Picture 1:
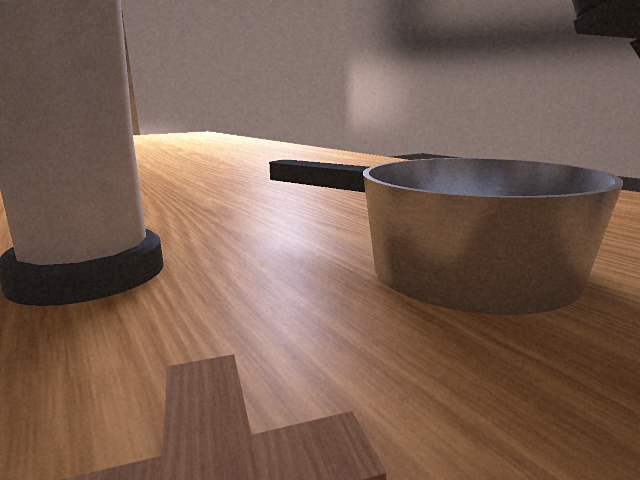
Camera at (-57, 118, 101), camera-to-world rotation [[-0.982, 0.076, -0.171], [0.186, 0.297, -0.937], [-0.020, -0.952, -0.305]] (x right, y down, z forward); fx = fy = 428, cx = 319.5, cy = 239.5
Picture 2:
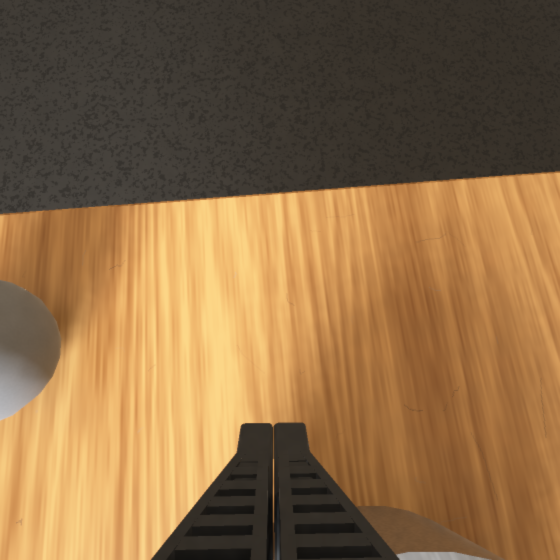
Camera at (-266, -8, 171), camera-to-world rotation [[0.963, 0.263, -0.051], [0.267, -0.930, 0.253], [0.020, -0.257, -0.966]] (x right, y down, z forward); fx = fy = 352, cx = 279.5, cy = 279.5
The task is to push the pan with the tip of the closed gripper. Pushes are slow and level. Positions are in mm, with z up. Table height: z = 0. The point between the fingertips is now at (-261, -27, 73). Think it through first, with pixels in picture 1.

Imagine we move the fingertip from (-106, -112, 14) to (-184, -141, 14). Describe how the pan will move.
Center of mass: (465, 232)
Path: (332, 257) to (435, 233)
Looking along the push, its line passes 28 mm left of the center of mass.
Pushing on the left turns it clockwise.
Answer: It slides, and turns clockwise by about 40° (seen from above).
